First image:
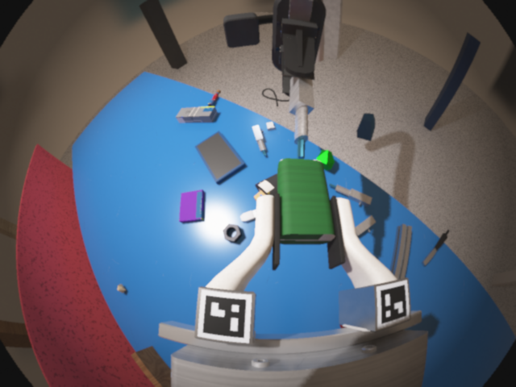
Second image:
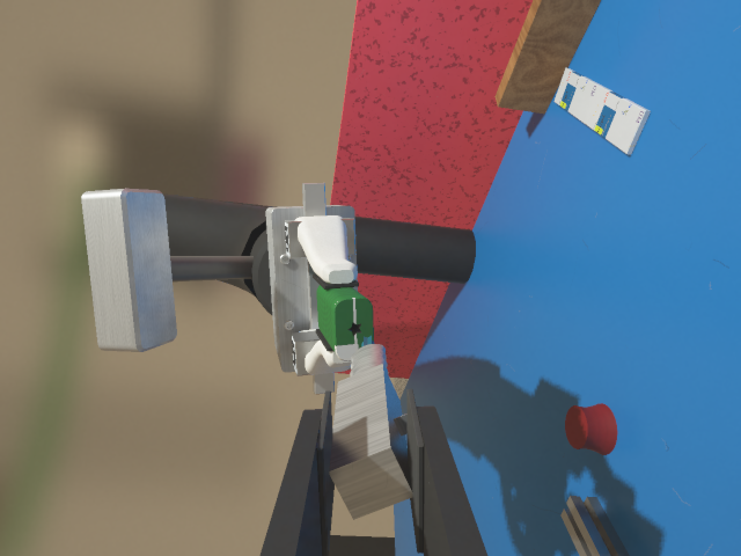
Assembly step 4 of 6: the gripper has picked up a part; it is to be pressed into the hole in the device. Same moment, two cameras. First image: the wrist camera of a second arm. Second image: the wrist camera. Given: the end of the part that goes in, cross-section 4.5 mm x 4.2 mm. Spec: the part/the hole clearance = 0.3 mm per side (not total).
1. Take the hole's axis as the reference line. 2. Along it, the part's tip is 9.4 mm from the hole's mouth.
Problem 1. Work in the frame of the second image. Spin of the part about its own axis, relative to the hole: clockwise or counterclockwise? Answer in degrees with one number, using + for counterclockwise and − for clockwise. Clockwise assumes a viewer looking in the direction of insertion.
22

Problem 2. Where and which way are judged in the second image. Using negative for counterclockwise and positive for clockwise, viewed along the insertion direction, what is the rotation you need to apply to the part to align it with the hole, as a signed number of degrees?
+22°

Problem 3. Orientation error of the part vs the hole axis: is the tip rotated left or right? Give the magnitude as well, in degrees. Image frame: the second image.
Right, 14 degrees

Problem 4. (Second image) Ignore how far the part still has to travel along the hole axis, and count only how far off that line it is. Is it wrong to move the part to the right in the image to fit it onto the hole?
Yes

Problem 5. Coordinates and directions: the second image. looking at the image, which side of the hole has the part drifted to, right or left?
right

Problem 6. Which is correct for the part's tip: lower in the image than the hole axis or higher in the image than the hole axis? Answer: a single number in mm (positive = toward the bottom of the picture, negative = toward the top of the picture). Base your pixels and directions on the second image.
2

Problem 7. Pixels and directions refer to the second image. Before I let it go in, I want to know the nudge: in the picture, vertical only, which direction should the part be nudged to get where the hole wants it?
Up

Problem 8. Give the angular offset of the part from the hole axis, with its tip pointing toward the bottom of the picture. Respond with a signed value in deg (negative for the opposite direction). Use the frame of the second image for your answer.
-5

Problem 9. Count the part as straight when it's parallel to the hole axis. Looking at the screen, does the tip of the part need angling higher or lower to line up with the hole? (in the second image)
Lower
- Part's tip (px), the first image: [300, 157]
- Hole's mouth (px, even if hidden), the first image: [299, 168]
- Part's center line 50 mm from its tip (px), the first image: [301, 97]
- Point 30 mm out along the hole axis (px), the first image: [294, 131]
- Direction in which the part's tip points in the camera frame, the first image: [-0.13, 0.95, -0.30]
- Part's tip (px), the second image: [368, 340]
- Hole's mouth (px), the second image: [355, 329]
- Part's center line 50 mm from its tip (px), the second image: [369, 416]
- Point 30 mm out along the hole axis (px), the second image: [378, 353]
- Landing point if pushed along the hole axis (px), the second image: [361, 333]
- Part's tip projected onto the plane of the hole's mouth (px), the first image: [302, 170]

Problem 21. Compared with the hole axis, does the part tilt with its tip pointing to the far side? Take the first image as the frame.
Yes
